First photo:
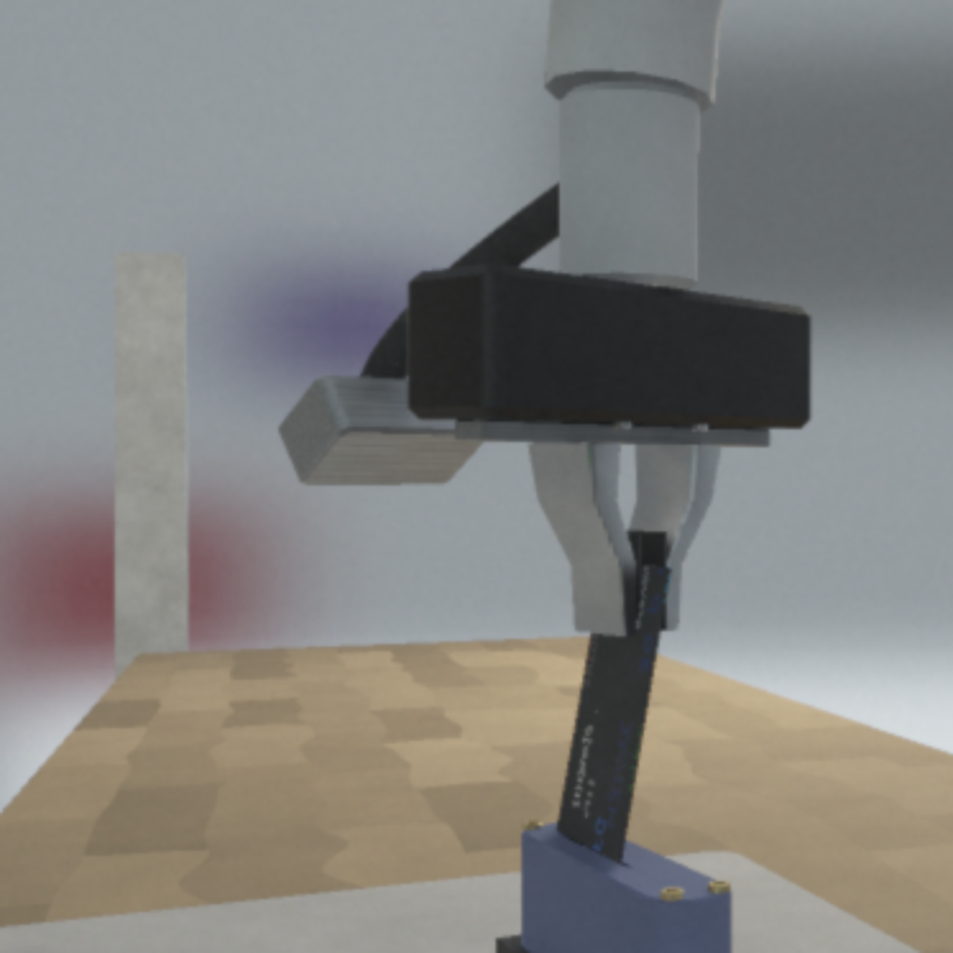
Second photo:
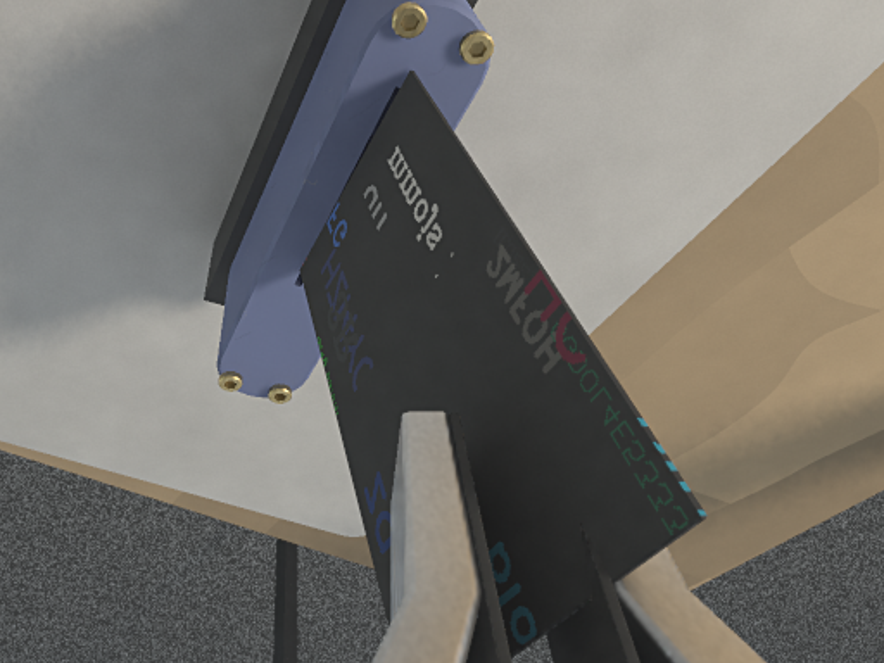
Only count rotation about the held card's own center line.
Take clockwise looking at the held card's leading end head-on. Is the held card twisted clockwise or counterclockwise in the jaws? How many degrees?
counterclockwise, 24.3°
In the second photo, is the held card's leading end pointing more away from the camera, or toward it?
away
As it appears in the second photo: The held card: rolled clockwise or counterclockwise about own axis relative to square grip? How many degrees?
clockwise, 24.3°
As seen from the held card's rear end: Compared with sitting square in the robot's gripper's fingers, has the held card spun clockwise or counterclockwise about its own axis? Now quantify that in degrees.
clockwise, 24.3°
